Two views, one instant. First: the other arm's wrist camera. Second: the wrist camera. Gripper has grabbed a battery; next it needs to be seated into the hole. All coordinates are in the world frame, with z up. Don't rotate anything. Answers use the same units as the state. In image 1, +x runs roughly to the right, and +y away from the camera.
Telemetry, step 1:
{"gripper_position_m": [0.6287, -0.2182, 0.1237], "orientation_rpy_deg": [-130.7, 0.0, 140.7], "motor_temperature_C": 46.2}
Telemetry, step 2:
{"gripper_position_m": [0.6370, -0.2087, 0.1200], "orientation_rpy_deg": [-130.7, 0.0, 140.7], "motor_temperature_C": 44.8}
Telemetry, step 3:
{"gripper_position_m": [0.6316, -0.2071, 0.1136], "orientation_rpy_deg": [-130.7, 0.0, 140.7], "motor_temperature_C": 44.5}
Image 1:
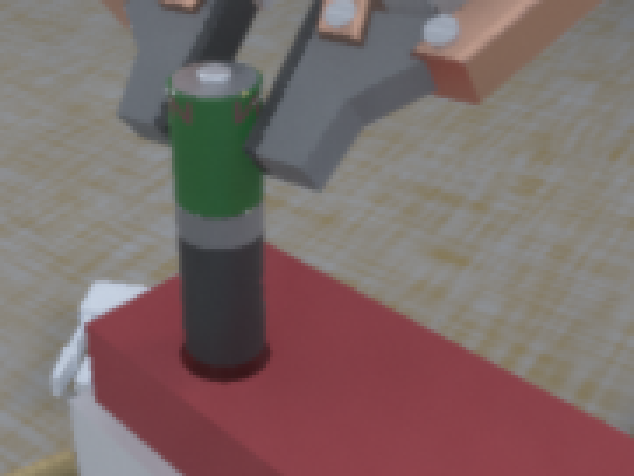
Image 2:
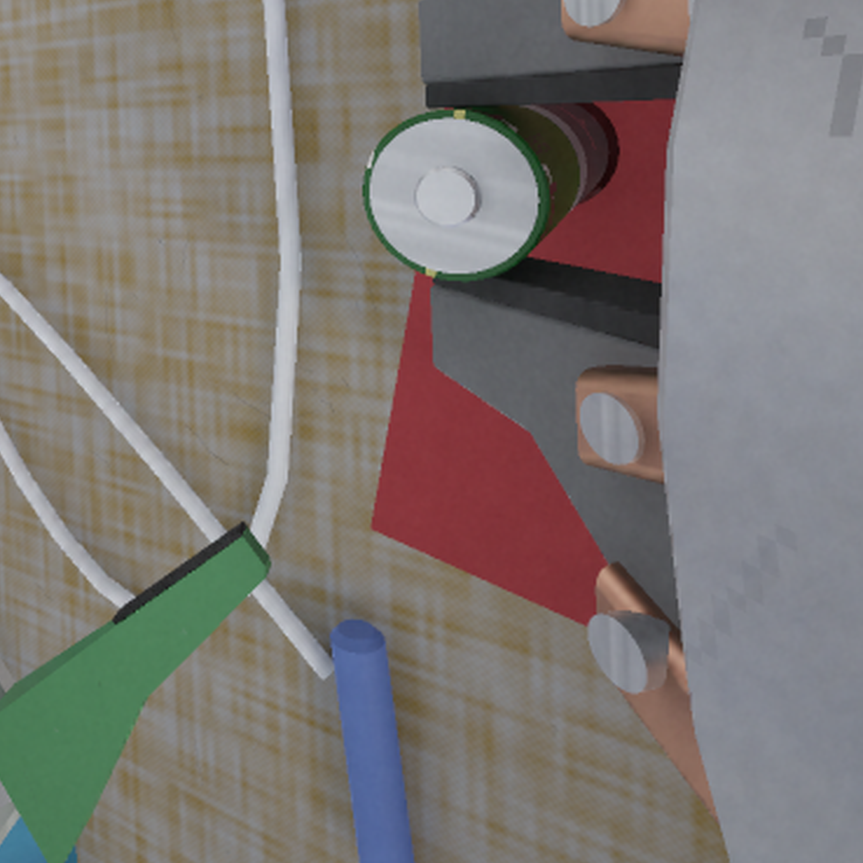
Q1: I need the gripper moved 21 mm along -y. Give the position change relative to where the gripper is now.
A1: [0.0000, -0.0210, 0.0000]

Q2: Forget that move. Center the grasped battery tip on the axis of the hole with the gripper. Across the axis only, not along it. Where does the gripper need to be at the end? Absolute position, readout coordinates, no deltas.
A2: [0.6315, -0.2070, 0.1136]

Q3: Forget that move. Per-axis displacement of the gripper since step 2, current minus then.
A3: [-0.0054, 0.0016, -0.0064]

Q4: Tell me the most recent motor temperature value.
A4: 44.5 C

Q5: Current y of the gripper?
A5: -0.2071 m
